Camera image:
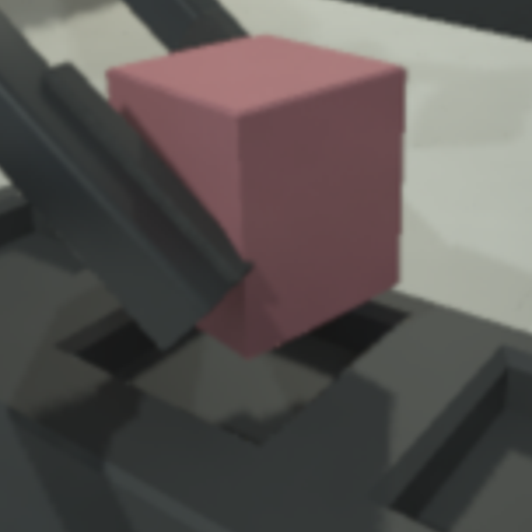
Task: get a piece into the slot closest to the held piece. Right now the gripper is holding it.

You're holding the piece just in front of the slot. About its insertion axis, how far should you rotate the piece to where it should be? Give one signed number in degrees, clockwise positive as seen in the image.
-13°

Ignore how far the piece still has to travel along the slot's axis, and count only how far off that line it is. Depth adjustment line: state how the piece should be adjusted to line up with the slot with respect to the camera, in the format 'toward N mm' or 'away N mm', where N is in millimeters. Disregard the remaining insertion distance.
away 3.0 mm

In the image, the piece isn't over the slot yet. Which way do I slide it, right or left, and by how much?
Left, 4.0 mm

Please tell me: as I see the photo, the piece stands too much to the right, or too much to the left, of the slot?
Too much to the right

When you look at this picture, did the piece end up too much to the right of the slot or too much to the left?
right

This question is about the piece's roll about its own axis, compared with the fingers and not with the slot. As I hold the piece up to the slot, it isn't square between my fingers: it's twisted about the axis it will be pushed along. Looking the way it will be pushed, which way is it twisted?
Clockwise
